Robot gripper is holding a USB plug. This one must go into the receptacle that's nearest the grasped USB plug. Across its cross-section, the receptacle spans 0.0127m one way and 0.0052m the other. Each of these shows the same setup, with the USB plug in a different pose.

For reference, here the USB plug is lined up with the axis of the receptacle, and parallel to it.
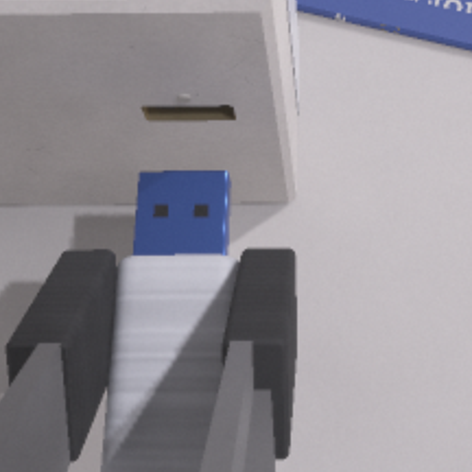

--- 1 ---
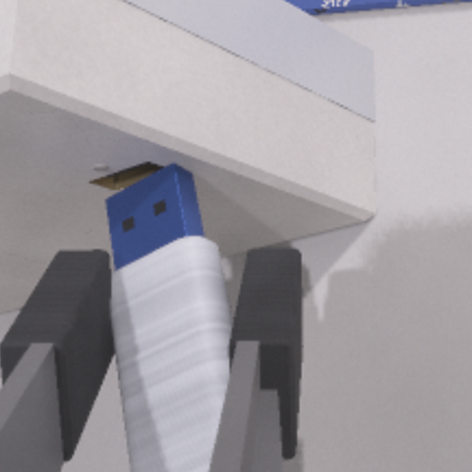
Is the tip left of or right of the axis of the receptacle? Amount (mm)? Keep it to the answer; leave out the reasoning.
2 mm right
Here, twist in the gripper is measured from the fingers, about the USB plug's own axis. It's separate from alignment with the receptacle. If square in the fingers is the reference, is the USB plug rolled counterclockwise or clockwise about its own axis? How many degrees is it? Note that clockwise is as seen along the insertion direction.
29.4 degrees counterclockwise
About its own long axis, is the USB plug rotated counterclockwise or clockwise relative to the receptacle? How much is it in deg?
10.2 degrees clockwise
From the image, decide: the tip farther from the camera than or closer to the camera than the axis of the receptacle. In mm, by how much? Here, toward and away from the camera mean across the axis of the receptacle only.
2 mm closer
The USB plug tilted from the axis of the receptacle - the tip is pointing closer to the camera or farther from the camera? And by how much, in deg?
12.6 degrees farther
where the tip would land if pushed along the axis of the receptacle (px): (149, 172)
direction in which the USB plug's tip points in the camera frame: [-0.24, -0.80, 0.55]

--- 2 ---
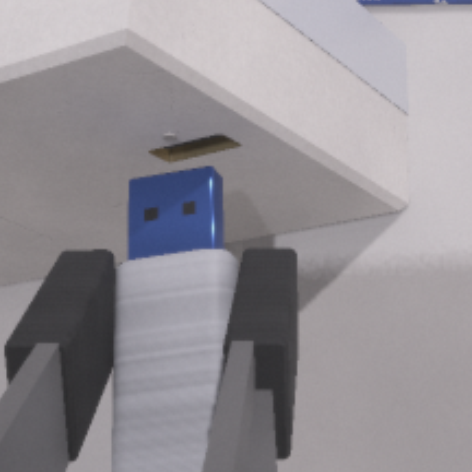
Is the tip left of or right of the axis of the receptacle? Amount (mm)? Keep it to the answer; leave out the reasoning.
2 mm left
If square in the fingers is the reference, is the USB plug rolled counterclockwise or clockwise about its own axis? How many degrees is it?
12.6 degrees counterclockwise
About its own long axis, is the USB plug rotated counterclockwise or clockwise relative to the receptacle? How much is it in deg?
17.2 degrees clockwise
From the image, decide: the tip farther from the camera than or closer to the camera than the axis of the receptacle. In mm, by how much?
1 mm farther
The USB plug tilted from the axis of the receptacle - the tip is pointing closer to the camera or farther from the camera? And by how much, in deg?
2.8 degrees farther
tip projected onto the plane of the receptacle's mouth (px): (177, 150)
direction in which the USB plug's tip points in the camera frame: [-0.08, -0.89, 0.46]

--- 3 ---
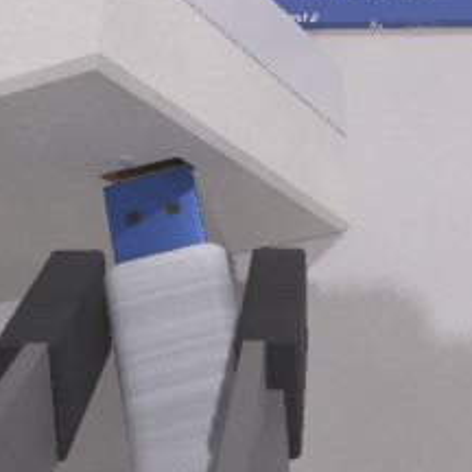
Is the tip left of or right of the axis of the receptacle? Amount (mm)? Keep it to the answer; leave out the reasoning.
0 mm
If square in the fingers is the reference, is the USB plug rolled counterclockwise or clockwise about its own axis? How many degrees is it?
0.6 degrees counterclockwise
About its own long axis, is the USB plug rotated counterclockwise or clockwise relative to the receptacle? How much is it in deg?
23.8 degrees clockwise
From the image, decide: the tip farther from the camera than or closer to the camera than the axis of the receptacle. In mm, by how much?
0 mm
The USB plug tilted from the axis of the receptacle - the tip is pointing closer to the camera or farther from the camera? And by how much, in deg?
5.8 degrees farther
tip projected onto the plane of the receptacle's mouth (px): (149, 173)
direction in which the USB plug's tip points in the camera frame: [-0.26, -0.84, 0.48]

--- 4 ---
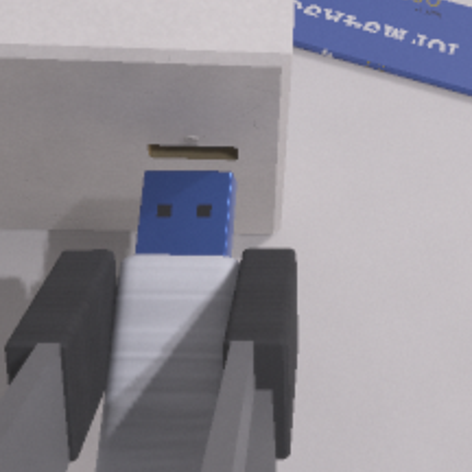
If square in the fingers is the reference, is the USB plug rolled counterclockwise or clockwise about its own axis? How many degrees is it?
3.3 degrees counterclockwise
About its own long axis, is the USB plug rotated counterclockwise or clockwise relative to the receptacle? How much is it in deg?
7.6 degrees counterclockwise
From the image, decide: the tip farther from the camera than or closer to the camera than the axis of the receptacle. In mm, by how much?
6 mm closer
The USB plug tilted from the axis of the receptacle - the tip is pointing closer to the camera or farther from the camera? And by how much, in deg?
0.5 degrees closer
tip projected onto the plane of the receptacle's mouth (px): (193, 136)
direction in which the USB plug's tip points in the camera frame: [0.03, -0.91, 0.42]

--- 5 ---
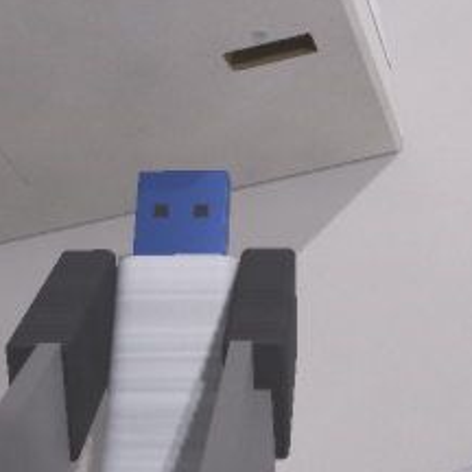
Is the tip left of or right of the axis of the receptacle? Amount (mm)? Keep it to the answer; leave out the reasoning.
13 mm left
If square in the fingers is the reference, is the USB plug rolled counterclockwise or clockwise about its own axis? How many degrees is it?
0.0 degrees
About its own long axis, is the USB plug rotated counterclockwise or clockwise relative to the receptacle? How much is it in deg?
11.3 degrees clockwise
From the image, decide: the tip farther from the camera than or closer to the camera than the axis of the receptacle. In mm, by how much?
5 mm farther
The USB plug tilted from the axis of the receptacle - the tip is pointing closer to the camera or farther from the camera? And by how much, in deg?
6.3 degrees closer
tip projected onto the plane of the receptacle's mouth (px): (178, 82)
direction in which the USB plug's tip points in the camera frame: [-0.01, -0.91, 0.42]

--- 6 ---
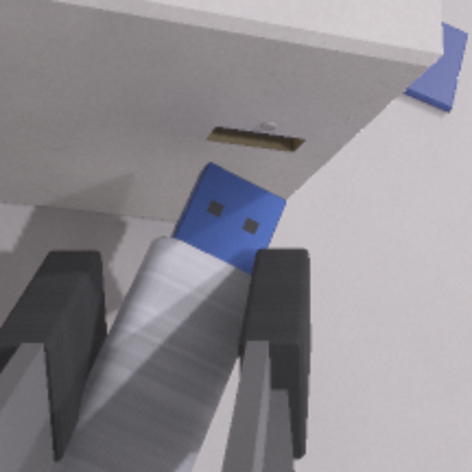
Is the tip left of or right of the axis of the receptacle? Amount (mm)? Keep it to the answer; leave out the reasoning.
1 mm left
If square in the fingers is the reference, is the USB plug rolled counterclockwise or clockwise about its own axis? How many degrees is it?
23.6 degrees clockwise
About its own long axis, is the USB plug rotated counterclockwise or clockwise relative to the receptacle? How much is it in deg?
0.7 degrees clockwise
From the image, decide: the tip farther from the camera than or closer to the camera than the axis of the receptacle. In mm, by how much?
4 mm farther
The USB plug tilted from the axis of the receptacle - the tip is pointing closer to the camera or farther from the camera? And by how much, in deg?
3.4 degrees farther
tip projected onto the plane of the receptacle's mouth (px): (245, 150)
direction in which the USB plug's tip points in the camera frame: [0.33, -0.82, 0.47]

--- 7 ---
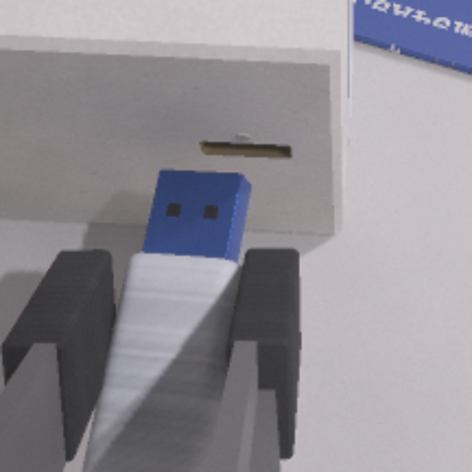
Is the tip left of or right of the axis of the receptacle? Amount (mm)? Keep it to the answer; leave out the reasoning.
5 mm left
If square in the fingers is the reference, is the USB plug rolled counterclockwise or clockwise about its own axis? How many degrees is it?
13.1 degrees counterclockwise
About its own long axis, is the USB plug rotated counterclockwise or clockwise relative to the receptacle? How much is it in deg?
13.0 degrees counterclockwise
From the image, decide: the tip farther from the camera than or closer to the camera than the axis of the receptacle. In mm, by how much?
2 mm closer
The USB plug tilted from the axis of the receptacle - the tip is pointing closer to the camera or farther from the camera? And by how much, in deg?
1.3 degrees closer
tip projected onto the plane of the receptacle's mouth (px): (210, 141)
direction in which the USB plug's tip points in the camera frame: [0.13, -0.91, 0.40]
